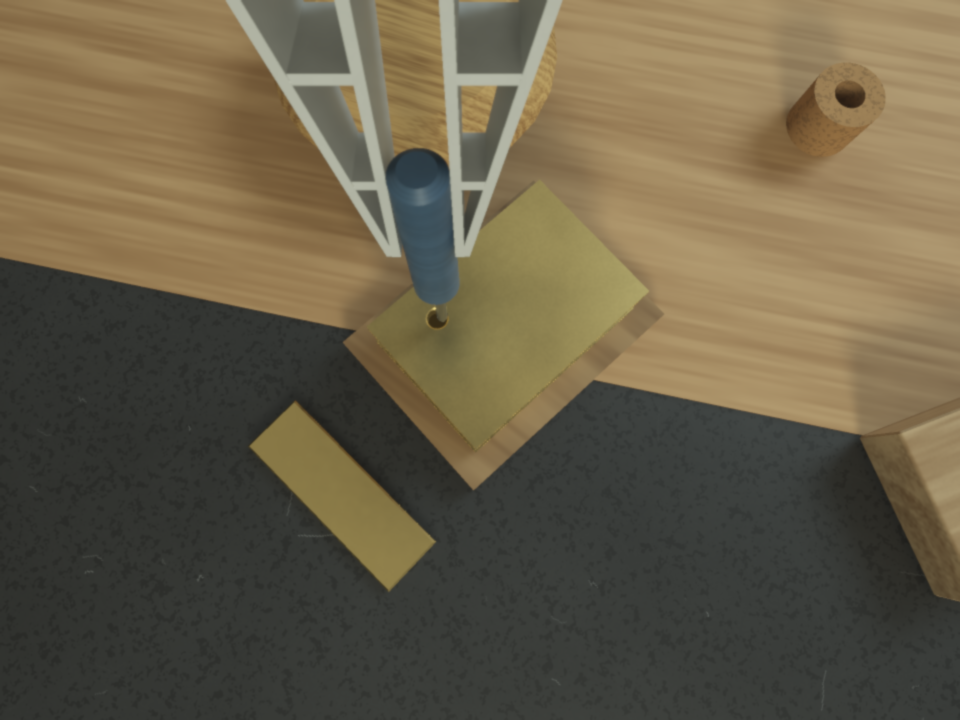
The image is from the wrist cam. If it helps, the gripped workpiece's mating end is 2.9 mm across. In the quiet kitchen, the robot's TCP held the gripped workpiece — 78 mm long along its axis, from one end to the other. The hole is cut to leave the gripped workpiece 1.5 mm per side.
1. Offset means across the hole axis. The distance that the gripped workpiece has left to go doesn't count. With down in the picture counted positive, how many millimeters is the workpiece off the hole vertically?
1.4 mm
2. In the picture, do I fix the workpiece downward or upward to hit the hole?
Fix it upward in the picture.
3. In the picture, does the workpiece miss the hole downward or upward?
It misses downward in the picture.
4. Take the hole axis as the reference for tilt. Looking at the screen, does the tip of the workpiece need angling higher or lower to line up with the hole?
Higher
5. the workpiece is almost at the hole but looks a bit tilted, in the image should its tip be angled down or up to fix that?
its tip should be angled up.
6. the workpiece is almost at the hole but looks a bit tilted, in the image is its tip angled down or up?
its tip is angled down.
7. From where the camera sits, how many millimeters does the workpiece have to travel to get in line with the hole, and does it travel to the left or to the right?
1.9 mm, to the left
